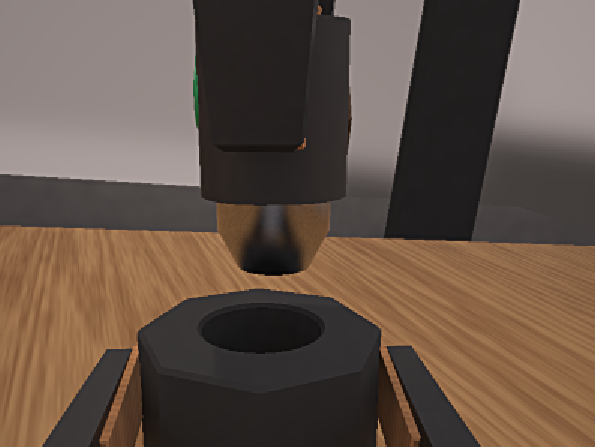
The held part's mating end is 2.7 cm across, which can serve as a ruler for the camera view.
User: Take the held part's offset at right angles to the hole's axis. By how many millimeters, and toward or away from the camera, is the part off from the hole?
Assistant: 9.1 mm away from the camera.

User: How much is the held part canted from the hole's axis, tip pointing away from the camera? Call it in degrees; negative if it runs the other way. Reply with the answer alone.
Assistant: 1
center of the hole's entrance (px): (261, 325)
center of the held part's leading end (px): (273, 264)
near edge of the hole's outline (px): (260, 351)
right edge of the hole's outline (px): (320, 325)
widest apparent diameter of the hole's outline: 119 px
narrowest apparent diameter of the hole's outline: 47 px
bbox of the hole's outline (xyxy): [201, 304, 320, 351]
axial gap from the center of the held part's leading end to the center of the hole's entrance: 0.0122 m
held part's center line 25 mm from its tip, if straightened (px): (273, 161)
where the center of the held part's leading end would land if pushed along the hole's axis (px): (273, 311)
